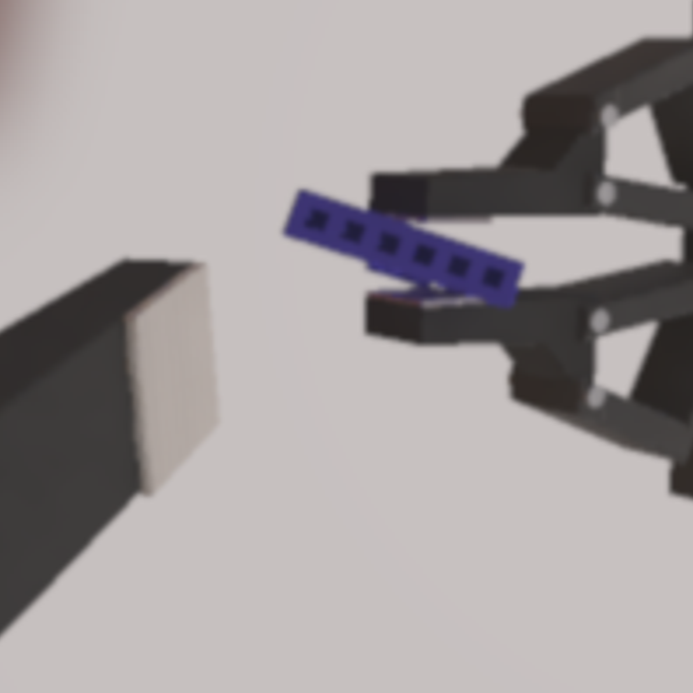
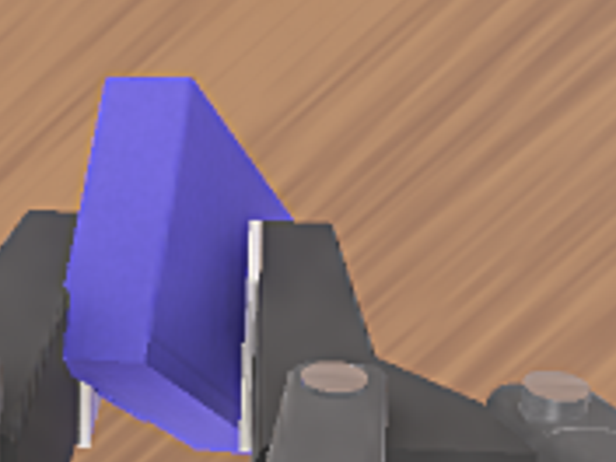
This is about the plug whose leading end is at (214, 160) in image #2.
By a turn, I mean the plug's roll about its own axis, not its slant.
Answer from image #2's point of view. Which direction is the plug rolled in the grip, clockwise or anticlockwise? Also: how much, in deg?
17° anticlockwise
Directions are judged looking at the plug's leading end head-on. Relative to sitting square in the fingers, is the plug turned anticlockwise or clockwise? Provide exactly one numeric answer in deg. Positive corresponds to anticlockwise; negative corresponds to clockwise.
-17
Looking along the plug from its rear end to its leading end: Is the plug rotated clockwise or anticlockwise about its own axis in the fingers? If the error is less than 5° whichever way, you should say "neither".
anticlockwise
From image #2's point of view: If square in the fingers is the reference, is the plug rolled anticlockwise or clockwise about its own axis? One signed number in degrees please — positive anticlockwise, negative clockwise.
17
